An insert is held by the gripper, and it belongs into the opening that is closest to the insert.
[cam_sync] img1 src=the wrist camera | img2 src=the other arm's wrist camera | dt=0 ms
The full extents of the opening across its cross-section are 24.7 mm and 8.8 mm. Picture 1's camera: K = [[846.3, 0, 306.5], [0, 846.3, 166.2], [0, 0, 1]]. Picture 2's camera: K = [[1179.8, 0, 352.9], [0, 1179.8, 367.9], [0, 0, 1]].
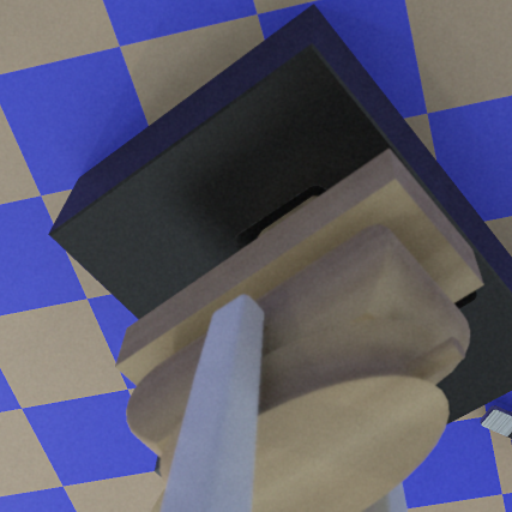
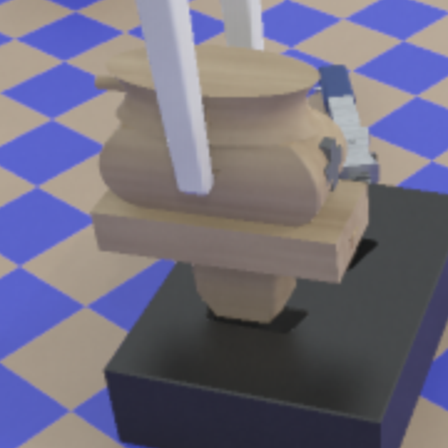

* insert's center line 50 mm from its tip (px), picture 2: (219, 127)
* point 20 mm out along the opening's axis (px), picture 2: (246, 246)
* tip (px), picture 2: (245, 311)
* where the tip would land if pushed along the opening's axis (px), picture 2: (245, 312)
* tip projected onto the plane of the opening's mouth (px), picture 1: (296, 222)
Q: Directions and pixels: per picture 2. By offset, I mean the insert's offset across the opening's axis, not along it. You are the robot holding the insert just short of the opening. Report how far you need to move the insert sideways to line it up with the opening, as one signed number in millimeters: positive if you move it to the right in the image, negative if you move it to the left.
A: +1.8 mm
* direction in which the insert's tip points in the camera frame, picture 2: [0.05, 0.75, 0.66]
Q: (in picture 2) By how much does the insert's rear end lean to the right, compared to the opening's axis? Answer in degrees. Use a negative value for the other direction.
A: -1
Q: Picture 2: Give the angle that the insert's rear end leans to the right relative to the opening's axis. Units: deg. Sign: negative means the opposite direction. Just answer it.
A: -1
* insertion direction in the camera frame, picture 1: [0.02, -0.47, 0.88]
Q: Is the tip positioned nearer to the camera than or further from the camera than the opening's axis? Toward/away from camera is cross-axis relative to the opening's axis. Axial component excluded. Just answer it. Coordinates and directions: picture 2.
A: further
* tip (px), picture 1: (296, 223)
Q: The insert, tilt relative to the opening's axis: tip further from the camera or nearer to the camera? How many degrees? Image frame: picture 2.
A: nearer, 1 deg
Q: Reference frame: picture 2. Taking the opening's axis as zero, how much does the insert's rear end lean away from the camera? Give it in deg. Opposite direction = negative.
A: 1
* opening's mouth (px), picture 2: (253, 314)
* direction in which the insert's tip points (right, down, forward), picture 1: [0.00, -0.45, 0.89]
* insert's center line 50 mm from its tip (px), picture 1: (292, 404)
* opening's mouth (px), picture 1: (288, 227)
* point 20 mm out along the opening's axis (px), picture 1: (284, 288)
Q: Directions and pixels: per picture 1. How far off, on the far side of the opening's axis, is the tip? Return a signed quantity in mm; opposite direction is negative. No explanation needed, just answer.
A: -1.3
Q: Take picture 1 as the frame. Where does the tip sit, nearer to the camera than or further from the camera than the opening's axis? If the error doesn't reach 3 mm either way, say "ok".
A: ok
